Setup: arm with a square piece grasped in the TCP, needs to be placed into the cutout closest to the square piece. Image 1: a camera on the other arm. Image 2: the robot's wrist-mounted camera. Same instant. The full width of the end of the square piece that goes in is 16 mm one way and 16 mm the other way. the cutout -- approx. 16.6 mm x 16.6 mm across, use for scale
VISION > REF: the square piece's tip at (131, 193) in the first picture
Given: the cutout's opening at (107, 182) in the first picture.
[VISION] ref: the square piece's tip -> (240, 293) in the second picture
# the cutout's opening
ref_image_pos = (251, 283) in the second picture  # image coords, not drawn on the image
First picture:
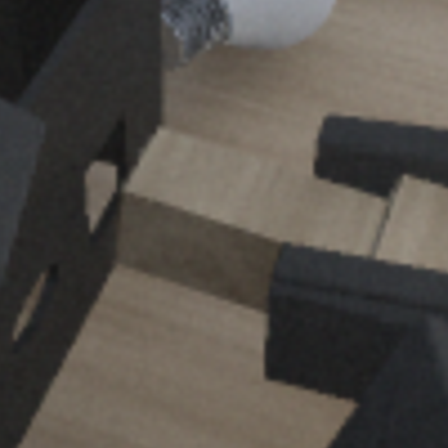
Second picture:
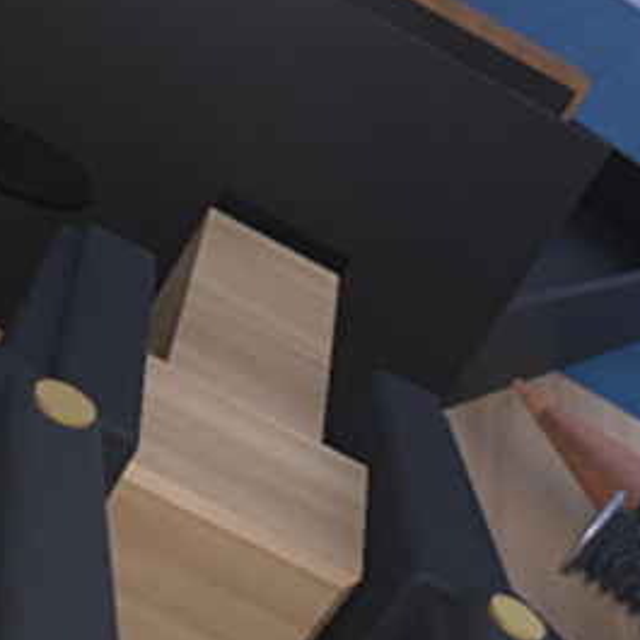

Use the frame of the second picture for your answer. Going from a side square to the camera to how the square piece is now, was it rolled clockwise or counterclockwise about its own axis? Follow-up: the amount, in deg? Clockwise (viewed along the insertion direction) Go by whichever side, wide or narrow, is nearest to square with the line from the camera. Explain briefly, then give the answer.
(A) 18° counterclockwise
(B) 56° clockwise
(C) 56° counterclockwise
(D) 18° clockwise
Across its leading end, its midline runs from (186, 264) to (294, 321)
Square to the camera, that would run from (180, 280) to (301, 306)
So it's rolled about 18° clockwise
Final answer: D

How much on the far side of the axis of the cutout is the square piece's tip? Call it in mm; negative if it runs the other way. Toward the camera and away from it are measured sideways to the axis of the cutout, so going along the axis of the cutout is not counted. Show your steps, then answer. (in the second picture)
The second picture: leading end at (240, 293), cutout at (251, 283)
The first picture: leading end at (131, 193), cutout at (107, 182)
Let g be the gap along the axis, d the offset away from the second picture's camera, and s the offset to the right in the second picture
s ≈ -1.1 mm
In the second picture it looks 1.1 mm out along the axis: 0.36 g + 0.93 d + 0.01 s = 1.1
In the first picture it looks 4.0 mm out along the axis: 0.95 g + 0.28 d + 0.11 s = 4.0
Solving: g = 4.5 mm, d = -0.5 mm
Final answer: -0.5

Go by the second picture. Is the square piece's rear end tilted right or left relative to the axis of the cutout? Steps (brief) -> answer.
Leading end at (240, 293)
50 mm back along its center line: (181, 568)
If it were straight, that would be at (221, 514)
The difference has a component of 36.1 px left
At about 11.91 px/mm, that's 36.1 / 11.91 = 3.0 mm
Its rear end leans asin(3.0 / 50) = 3° that way, so its leading end points right
Final answer: left

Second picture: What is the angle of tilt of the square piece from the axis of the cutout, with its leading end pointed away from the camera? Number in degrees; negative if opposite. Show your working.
Leading end at (240, 293)
50 mm back along its center line: (181, 568)
If it were straight, that would be at (221, 514)
The difference has a component of 59.2 px farther from the camera
At about 10.3 px/mm, that's 59.2 / 10.3 = 5.7 mm
Its rear end leans asin(5.7 / 50) = 7° that way, so its leading end points closer to the camera
Final answer: -7

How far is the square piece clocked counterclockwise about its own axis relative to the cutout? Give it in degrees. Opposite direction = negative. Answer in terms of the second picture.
-1

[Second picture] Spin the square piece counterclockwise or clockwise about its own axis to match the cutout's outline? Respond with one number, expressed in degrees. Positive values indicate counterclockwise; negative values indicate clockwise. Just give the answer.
1
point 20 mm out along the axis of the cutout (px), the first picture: (227, 208)
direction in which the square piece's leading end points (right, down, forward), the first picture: [-0.94, -0.31, 0.14]
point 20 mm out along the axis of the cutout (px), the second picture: (246, 354)
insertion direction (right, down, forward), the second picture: [0.05, -0.41, 0.91]
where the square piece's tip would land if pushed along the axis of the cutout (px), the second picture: (242, 278)
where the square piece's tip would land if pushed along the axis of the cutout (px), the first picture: (104, 187)

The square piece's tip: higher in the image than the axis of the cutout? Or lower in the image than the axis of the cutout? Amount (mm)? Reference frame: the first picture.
lower, 0.9 mm
